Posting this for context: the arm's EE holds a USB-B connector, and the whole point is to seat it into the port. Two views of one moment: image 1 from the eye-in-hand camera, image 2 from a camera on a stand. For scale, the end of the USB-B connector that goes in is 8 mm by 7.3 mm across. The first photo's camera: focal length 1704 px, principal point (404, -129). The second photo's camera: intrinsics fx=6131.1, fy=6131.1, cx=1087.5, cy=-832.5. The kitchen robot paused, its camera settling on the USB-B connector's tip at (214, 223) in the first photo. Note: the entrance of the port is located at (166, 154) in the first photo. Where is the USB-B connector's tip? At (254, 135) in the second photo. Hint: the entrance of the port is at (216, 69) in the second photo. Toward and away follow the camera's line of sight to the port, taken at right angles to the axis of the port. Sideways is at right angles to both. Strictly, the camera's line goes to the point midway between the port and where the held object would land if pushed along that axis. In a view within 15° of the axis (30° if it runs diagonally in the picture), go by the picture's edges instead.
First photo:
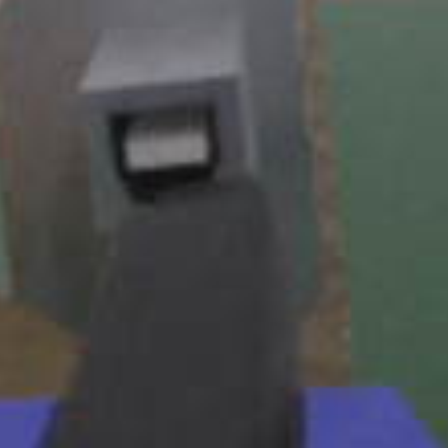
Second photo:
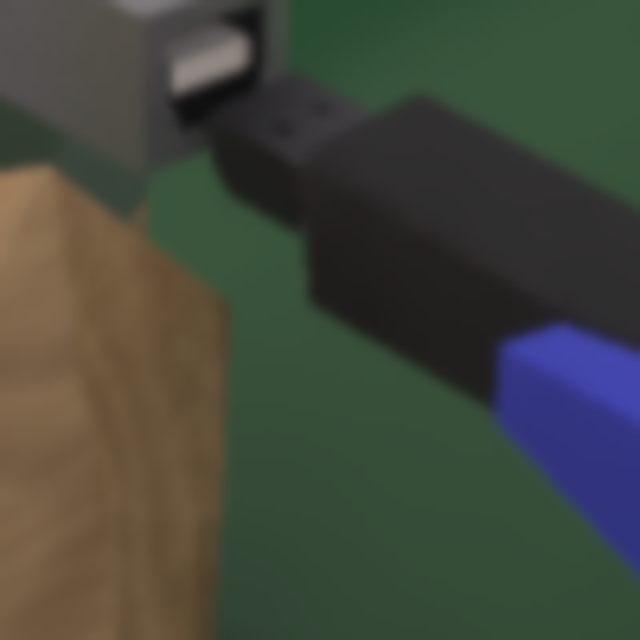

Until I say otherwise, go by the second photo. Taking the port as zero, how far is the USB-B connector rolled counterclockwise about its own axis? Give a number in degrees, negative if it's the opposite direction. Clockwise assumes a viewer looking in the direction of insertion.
6

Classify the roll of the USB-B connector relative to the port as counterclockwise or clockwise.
Counterclockwise

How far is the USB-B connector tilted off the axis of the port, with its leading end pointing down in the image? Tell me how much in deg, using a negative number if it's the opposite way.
0

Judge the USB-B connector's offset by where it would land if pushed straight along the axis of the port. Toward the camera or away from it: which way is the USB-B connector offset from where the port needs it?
Away
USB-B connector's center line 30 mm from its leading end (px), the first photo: (195, 382)
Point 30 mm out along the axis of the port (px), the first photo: (134, 297)
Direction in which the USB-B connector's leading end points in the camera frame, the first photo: [-0.07, -0.15, 0.99]
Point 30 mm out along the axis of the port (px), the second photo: (500, 225)
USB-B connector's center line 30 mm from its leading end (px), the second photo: (537, 293)
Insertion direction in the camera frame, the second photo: [-0.72, -0.26, 0.64]
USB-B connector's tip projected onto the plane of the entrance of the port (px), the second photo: (252, 134)
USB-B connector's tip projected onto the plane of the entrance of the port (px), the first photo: (214, 222)
